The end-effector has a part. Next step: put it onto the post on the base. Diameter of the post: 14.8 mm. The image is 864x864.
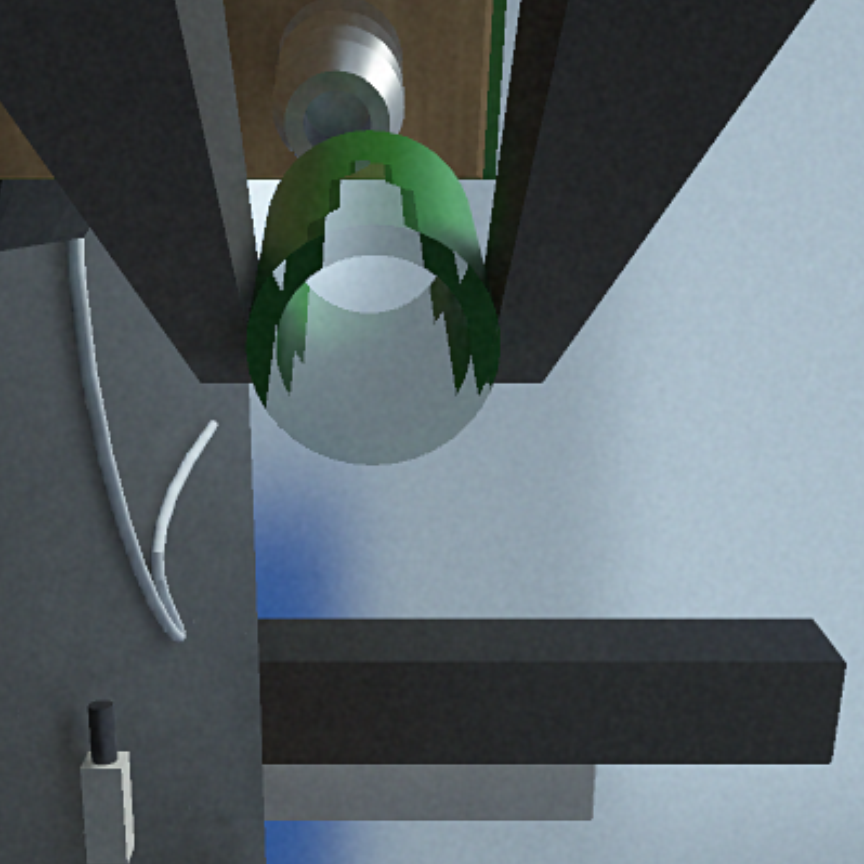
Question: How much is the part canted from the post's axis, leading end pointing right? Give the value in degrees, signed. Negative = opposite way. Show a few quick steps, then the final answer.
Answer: Leading end at [369, 236]
20 mm back along its center line: [372, 311]
If it were straight, that would be at [369, 345]
The difference has a component of 1.8 px right
At about 11.98 px/mm, that's 1.8 / 11.98 = 0.2 mm
Its tail end leans asin(0.2 / 20) = 1° that way, so its leading end points left
Answer: -1
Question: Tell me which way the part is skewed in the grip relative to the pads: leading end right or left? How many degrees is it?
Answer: Left, 1 deg
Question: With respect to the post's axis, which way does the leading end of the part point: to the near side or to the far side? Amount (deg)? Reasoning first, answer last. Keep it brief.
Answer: If it were straight, the part would be seen about 26° from end-on
It's seen about 17° from end-on
Its tail end leans 26 - 17 = 9° to the near side, so its leading end points to the far side
Answer: Far side, 9 deg
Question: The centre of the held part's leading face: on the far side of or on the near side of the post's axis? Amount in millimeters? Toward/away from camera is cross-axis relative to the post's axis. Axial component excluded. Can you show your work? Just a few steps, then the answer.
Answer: Leading end at [369, 236], post at [337, 124]
Gap along the axis ≈ 25.5 mm
Pushed straight on, it lands at [369, 129]
Its miss has a component of 4.6 px to the far side
Scale that way ≈ 9.05 px/mm
Offset = 4.6 / 9.05 = 0.5 mm
Answer: Far side, 0.5 mm
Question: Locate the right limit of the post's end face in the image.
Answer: [390, 125]
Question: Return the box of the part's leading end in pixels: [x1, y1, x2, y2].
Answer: [265, 130, 472, 334]
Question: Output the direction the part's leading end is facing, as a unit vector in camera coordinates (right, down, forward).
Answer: [-0.01, -0.54, 0.84]
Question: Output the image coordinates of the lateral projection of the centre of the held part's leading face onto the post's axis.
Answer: [332, 230]
